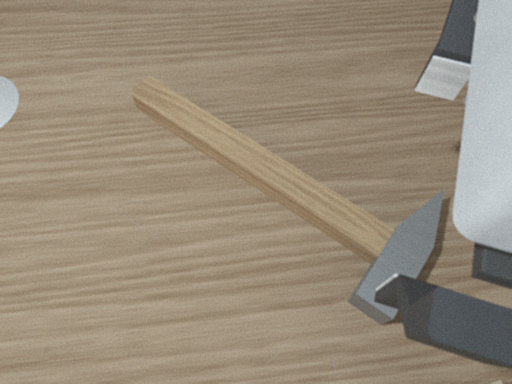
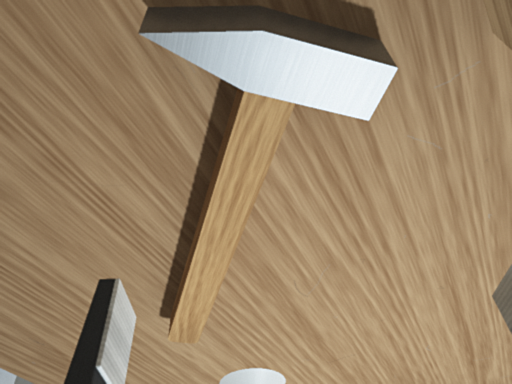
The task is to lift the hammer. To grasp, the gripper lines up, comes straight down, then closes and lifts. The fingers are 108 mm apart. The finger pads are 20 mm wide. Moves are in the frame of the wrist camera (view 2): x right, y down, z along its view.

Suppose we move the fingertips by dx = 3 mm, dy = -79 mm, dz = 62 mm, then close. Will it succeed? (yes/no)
yes

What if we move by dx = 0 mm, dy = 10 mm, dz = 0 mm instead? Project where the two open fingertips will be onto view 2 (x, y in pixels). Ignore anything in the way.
[128, 334] and [503, 311]
